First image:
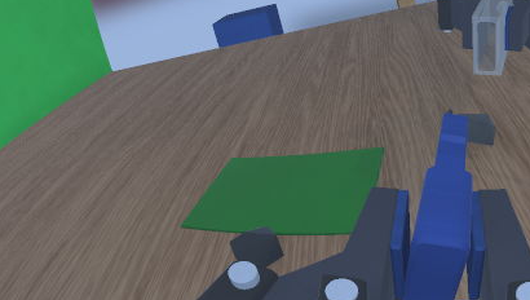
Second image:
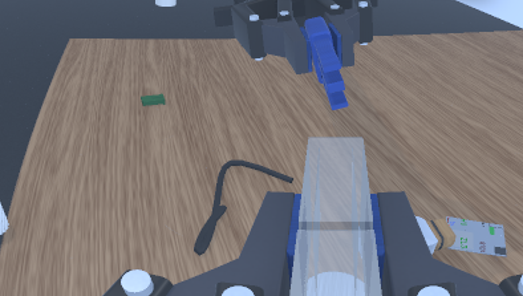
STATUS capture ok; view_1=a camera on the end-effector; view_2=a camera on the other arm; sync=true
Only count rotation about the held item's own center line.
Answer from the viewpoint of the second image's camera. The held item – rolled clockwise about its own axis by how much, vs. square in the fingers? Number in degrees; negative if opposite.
-7

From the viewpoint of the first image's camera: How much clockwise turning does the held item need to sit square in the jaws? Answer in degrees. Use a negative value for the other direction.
-7

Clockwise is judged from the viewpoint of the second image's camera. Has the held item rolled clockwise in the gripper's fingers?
no

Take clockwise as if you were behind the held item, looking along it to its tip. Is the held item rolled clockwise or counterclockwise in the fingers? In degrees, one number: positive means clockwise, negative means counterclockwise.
7
